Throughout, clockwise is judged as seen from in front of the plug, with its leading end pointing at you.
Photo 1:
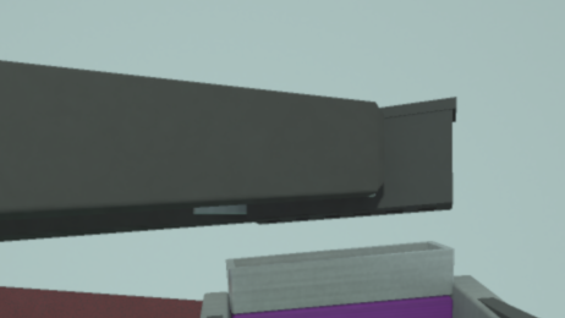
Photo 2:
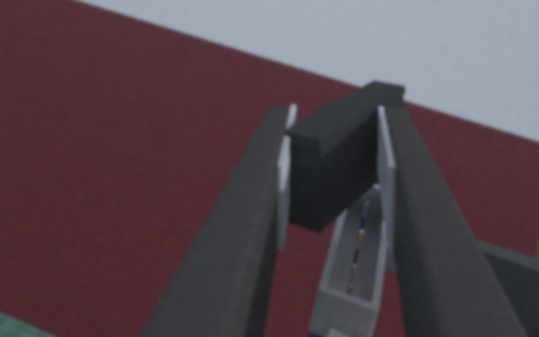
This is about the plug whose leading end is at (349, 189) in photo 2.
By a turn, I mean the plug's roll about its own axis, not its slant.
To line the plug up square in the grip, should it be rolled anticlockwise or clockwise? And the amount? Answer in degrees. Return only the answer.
30° clockwise
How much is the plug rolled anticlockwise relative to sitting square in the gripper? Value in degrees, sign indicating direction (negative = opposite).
30
